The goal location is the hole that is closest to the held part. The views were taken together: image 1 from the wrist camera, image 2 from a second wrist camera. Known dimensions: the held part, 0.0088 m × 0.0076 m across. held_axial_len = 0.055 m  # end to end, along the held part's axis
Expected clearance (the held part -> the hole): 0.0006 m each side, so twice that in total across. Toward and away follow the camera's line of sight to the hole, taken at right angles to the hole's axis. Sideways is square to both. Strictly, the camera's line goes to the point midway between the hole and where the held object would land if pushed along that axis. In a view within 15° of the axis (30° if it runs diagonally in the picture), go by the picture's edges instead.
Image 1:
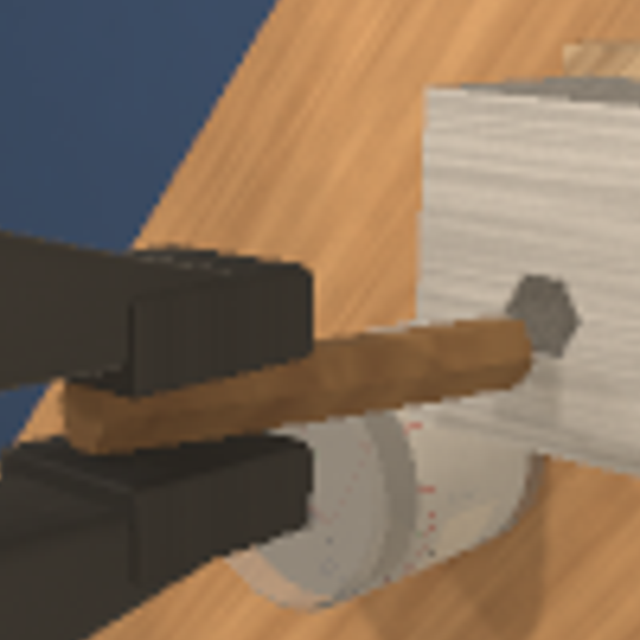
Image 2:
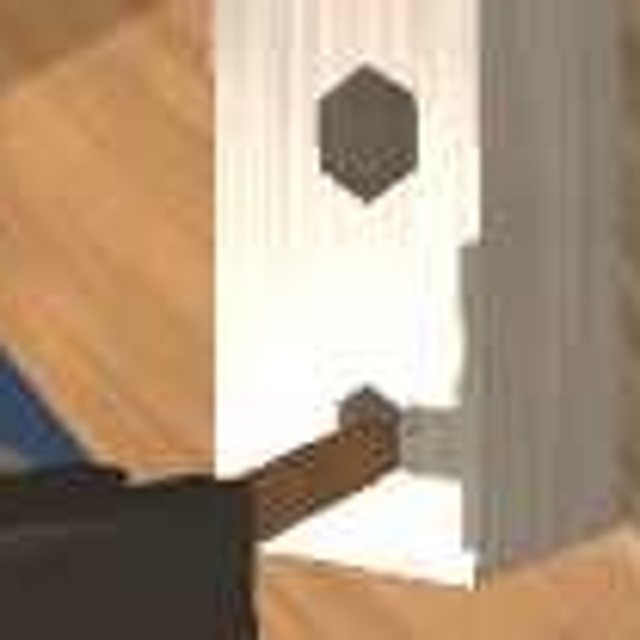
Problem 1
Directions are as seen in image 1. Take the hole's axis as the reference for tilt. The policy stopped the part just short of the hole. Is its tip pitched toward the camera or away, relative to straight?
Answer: Its tip is pitched toward the camera.
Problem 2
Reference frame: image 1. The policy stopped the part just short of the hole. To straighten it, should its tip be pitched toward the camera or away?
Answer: Its tip should be pitched away from the camera.
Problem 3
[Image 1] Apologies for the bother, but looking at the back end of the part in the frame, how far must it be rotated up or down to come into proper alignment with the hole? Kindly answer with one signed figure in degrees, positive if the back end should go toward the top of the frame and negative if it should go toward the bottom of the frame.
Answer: -6°
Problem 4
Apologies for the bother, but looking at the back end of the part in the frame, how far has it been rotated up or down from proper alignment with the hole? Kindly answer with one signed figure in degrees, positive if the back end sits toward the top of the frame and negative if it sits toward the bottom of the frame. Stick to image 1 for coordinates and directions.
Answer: +6°
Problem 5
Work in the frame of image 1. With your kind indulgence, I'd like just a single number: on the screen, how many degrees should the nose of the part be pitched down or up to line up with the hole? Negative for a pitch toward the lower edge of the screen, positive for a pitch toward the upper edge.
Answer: +6°
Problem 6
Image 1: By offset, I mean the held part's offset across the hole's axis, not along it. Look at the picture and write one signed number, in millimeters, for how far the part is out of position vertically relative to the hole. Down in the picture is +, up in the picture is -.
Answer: +3 mm
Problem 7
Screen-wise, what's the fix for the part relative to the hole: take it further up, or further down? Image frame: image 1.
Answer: Take it further up on the screen.
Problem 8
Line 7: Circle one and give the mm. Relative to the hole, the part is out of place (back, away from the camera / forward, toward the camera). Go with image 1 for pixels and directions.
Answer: Back, away from the camera, 3 mm
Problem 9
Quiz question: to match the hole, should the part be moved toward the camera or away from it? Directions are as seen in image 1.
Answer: Toward it
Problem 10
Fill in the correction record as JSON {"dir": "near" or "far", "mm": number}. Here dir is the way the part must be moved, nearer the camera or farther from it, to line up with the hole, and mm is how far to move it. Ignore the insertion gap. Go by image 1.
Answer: {"dir": "near", "mm": 3}
